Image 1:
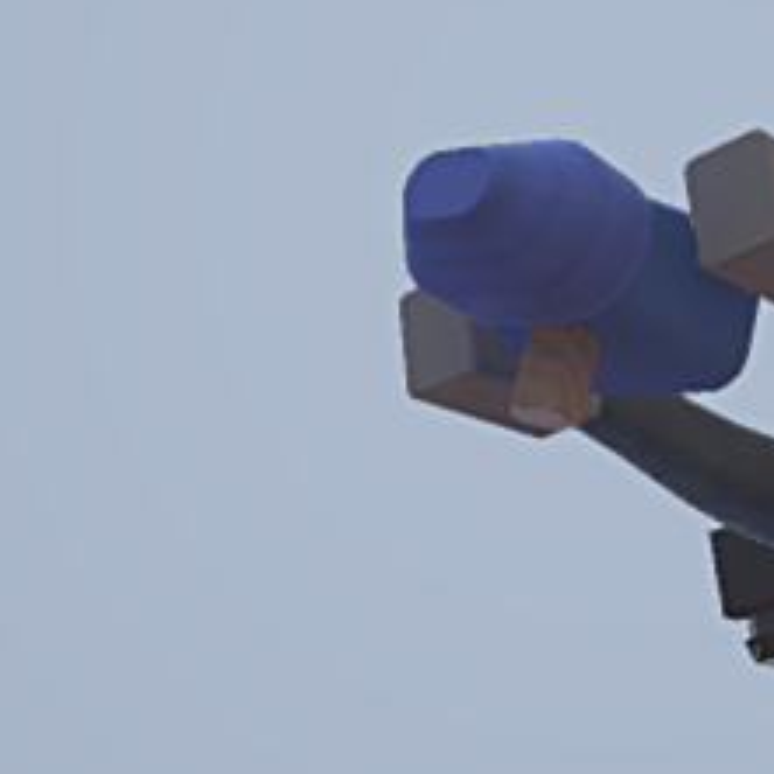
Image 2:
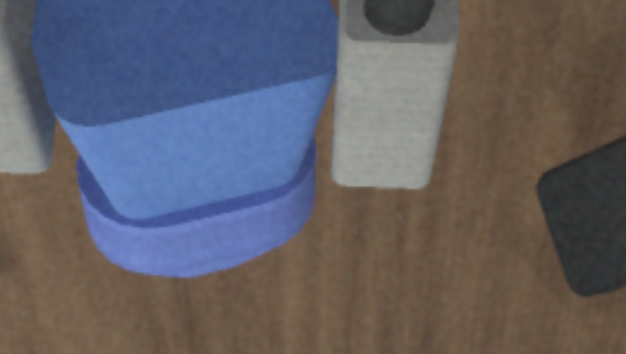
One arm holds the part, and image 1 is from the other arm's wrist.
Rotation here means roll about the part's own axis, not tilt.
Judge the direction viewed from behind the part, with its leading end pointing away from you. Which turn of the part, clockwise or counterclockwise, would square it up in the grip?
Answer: clockwise
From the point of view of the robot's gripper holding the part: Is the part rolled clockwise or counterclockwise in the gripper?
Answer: counterclockwise
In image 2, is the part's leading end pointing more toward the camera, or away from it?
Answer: away
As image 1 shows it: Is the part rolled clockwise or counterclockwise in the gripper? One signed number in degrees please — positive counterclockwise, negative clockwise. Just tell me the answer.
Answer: -19
